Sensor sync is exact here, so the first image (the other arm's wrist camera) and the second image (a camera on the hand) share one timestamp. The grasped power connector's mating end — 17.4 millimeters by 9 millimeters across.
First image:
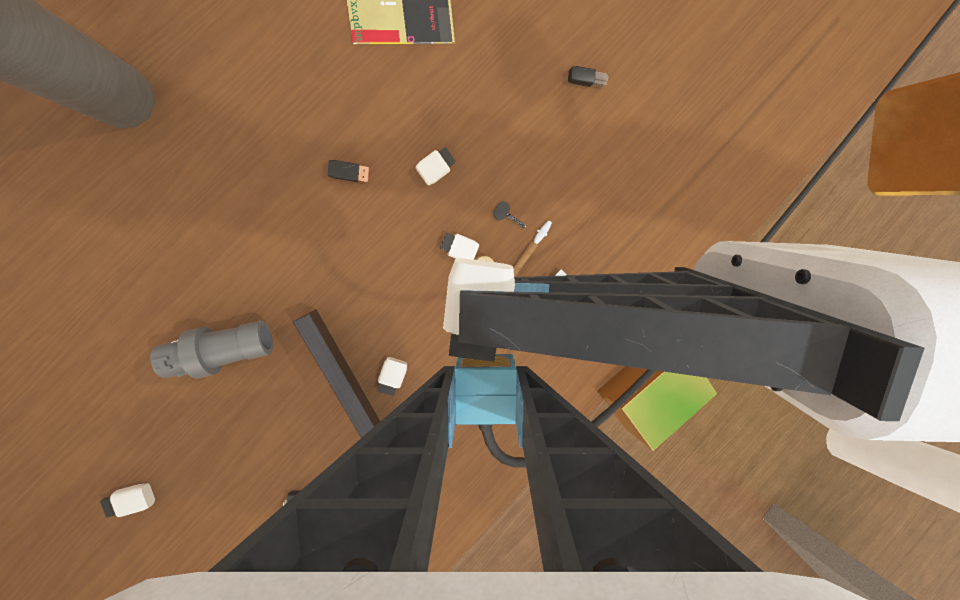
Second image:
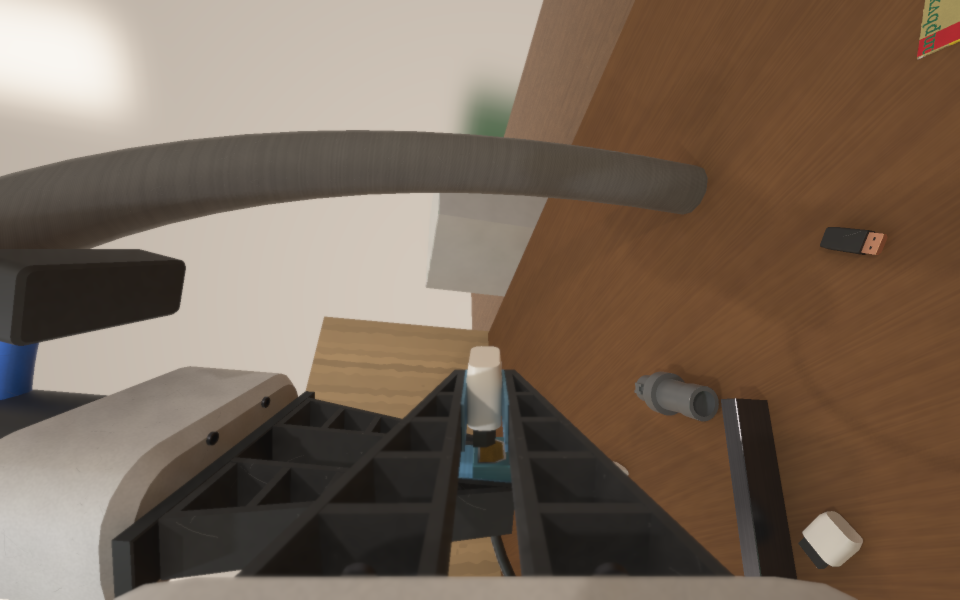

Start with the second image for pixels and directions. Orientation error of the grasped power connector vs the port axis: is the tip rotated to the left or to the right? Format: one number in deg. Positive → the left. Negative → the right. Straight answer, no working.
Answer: 0

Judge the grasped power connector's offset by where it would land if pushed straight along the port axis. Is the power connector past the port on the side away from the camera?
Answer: Yes

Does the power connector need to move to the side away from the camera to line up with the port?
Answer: No

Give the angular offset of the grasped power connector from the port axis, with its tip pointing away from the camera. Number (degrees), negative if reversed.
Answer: 8

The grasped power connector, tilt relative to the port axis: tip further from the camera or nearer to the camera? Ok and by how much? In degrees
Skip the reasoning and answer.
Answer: further, 8 degrees

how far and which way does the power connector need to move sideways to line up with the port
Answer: 3 mm right

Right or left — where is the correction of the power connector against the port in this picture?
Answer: Right
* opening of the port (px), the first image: [485, 361]
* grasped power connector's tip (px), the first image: [472, 354]
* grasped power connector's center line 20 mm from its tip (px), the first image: [478, 305]
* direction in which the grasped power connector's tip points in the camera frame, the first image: [-0.13, 0.96, 0.25]
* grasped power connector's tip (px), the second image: [484, 435]
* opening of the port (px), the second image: [491, 450]
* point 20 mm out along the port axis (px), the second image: [491, 403]
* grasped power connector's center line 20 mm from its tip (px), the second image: [484, 392]
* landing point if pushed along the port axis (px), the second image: [484, 443]
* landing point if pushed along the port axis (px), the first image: [472, 363]

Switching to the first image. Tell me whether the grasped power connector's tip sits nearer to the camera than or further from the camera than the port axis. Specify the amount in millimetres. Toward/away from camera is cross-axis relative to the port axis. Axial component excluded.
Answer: nearer, 3 mm

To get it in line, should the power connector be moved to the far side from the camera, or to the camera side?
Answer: To the far side from the camera, 3 mm.

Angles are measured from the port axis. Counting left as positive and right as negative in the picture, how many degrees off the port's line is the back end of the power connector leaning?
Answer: -8°

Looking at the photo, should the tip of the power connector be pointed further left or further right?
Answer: It should be pointed further right.
